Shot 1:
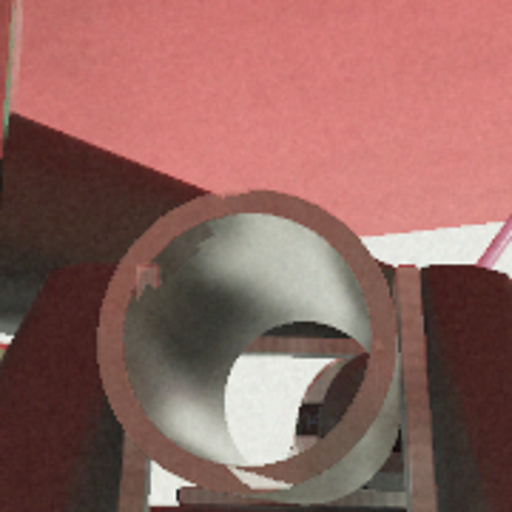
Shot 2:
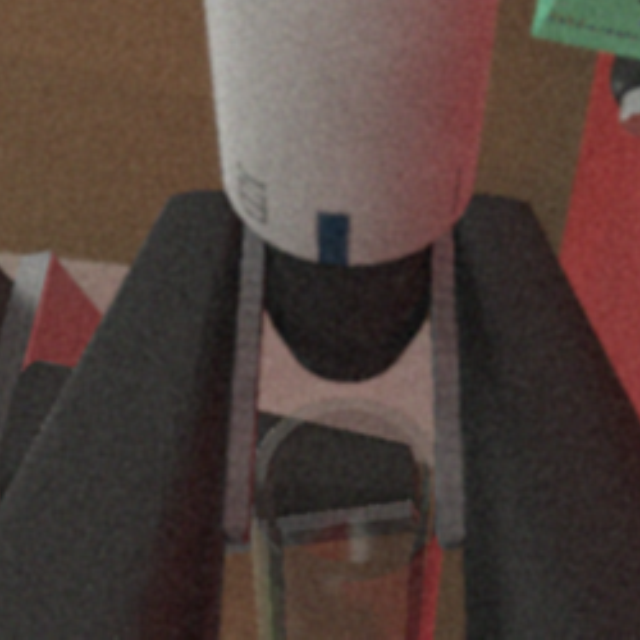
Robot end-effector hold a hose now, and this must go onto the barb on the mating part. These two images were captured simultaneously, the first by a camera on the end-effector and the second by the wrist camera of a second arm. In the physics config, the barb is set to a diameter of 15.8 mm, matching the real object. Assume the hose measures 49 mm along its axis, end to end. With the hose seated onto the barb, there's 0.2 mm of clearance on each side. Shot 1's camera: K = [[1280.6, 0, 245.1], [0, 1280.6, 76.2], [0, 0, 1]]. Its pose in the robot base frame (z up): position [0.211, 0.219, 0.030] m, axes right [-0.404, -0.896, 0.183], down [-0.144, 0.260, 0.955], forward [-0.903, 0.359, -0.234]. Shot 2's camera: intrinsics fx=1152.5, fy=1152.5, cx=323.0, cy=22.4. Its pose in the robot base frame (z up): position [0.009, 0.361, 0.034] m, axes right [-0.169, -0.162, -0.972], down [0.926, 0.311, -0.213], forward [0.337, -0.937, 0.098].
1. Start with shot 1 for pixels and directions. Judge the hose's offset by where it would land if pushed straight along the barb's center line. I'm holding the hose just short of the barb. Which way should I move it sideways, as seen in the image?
Right.

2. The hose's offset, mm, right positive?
-10 mm
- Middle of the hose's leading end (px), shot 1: (304, 402)
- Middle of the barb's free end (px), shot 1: (395, 415)
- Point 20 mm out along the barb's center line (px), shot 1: (414, 398)
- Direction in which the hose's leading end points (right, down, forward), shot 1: [0.12, 0.33, 0.94]
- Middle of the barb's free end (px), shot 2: (346, 327)
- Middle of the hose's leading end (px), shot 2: (348, 481)
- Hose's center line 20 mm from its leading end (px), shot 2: (346, 585)
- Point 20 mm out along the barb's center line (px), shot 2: (345, 429)
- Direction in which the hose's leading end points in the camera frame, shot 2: [0.00, -0.80, -0.60]
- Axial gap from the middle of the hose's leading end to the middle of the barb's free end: 11 mm
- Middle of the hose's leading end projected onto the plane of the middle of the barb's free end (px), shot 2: (349, 423)
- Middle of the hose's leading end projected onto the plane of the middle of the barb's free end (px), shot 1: (302, 411)
